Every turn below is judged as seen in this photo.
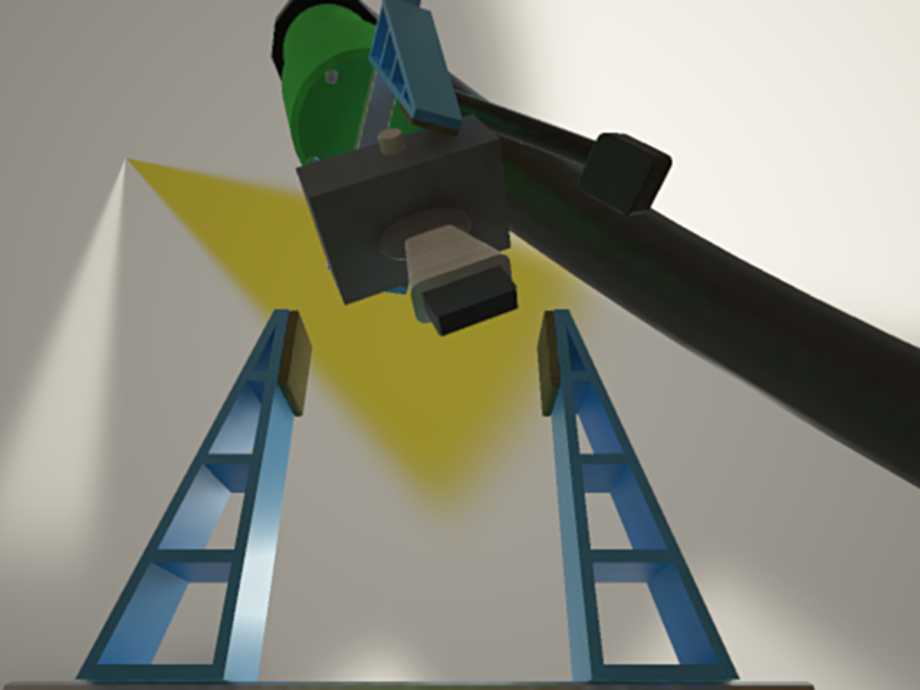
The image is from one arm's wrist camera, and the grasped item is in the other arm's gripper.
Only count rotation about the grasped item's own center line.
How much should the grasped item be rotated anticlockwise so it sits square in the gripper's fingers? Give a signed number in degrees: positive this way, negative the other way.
-28
